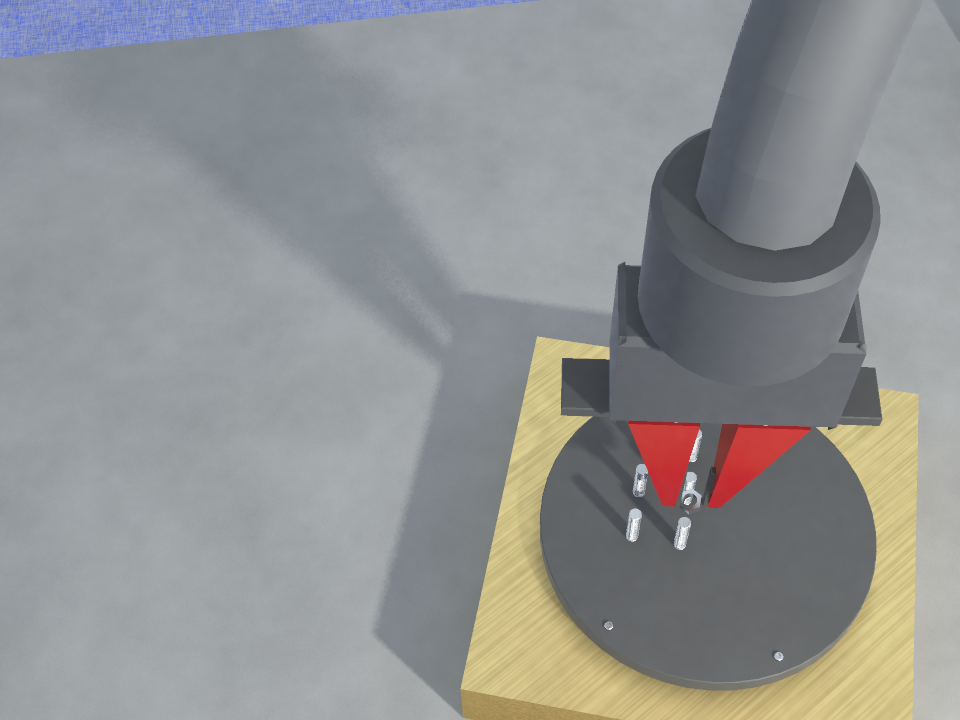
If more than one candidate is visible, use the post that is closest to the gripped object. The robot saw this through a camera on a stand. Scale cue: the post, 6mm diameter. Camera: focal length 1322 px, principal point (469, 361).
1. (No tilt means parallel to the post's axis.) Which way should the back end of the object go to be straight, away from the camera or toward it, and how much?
Away from the camera, 11 degrees.
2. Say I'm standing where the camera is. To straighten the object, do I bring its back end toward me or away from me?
Away
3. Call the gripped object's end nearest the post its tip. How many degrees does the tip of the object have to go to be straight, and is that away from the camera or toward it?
11°, toward the camera
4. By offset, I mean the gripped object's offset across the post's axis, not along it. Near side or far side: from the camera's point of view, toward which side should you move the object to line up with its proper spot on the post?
Near side
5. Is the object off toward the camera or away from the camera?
away from the camera
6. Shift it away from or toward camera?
Toward
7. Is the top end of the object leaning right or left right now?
Left
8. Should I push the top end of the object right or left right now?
Right
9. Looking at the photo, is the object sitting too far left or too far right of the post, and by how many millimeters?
Too far right, 0.9 mm
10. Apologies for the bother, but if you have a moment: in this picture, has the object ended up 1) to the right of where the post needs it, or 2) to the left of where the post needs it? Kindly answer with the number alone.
1
